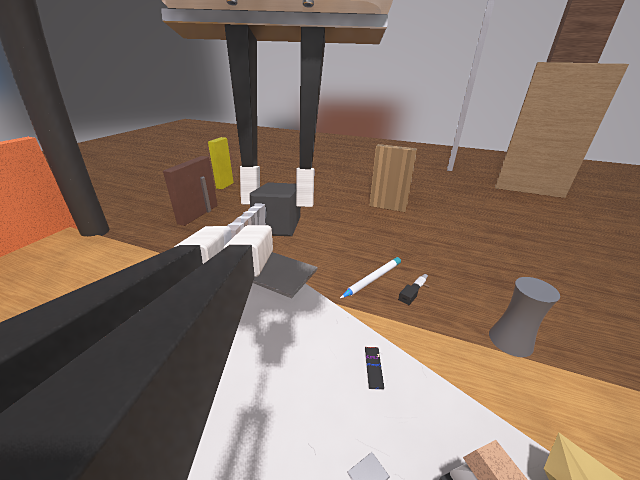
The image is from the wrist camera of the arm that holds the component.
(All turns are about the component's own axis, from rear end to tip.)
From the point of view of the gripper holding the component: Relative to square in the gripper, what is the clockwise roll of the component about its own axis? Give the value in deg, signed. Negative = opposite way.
+3
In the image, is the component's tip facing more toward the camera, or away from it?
Away
